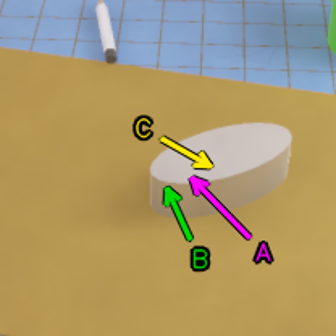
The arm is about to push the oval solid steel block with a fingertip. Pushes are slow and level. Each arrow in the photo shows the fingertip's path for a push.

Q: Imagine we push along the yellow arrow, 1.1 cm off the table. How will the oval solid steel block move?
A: It slides along with almost no turn.
